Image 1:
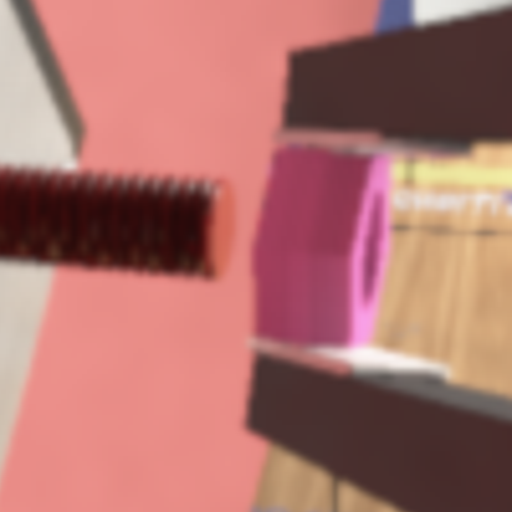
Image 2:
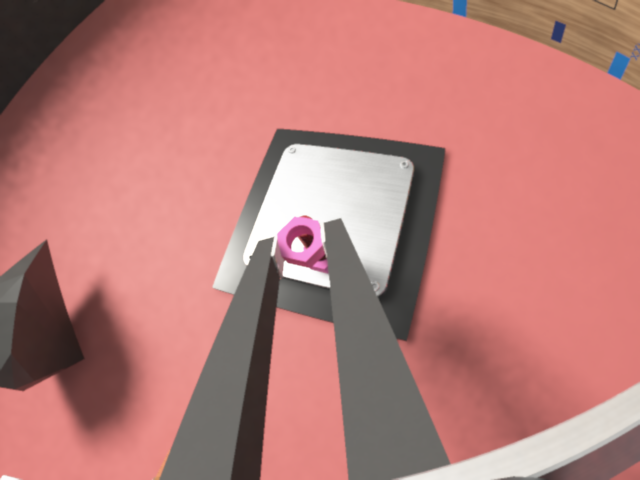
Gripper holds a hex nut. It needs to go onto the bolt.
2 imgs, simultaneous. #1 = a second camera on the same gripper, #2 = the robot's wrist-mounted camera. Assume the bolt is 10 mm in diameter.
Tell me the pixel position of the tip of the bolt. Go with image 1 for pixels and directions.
[224, 229]
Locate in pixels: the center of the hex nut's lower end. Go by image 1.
[275, 240]
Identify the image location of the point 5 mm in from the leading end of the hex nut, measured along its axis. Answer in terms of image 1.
[332, 246]
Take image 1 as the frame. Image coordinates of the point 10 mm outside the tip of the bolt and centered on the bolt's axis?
[329, 236]
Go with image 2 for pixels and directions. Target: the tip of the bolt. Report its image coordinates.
[303, 225]
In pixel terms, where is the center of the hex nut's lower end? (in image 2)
[305, 246]
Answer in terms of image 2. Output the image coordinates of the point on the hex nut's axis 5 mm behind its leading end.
[302, 241]
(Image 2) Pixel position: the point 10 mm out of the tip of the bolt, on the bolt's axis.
[296, 214]
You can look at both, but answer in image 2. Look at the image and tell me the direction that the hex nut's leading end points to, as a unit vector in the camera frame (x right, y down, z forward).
[0.18, 0.38, 0.91]
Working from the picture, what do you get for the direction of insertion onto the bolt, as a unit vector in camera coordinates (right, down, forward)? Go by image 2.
[0.23, 0.38, 0.90]
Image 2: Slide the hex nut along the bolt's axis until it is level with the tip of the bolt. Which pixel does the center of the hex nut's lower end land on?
[310, 253]
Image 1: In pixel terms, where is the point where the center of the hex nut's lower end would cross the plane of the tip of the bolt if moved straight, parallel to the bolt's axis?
[190, 234]
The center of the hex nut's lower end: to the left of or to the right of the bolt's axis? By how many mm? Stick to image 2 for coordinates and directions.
right, 3 mm
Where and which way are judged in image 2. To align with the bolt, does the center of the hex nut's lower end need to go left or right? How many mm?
left, 3 mm
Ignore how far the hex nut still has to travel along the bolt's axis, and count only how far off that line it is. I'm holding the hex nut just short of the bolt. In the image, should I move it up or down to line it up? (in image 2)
up
